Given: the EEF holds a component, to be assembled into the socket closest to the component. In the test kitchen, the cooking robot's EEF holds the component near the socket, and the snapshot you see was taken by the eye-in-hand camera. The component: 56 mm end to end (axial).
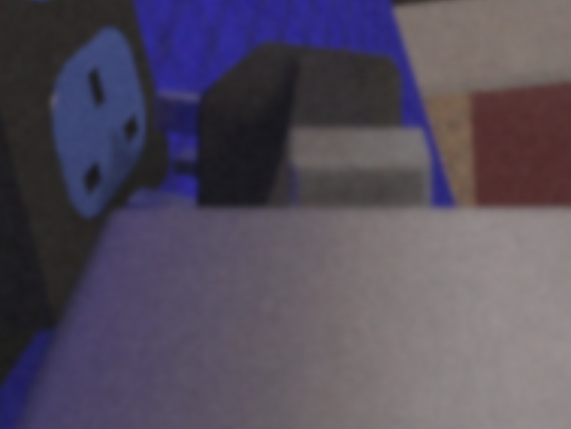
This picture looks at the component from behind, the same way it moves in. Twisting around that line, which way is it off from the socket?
Clockwise.
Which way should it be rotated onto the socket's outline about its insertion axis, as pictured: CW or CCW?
CCW
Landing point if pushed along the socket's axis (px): [97, 146]
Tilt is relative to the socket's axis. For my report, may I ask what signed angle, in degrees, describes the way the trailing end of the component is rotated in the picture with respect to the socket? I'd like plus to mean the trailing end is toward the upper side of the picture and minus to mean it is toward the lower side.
-13°
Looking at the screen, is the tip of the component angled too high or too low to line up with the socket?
Too high
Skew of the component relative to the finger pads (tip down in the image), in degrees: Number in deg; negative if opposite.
0
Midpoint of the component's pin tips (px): [156, 140]
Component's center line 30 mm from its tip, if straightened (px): [275, 128]
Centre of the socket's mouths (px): [103, 116]
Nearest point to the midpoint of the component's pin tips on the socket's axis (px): [161, 109]
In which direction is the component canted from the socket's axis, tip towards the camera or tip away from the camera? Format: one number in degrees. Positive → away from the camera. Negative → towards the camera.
2
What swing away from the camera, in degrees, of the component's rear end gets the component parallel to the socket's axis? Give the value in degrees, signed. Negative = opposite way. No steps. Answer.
2
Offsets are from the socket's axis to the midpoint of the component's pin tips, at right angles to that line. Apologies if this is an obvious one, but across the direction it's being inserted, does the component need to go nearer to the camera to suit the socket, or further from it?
further
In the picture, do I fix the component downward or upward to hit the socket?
Fix it upward in the picture.
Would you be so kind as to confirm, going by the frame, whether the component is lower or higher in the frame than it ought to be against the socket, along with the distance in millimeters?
Lower, 6.7 mm
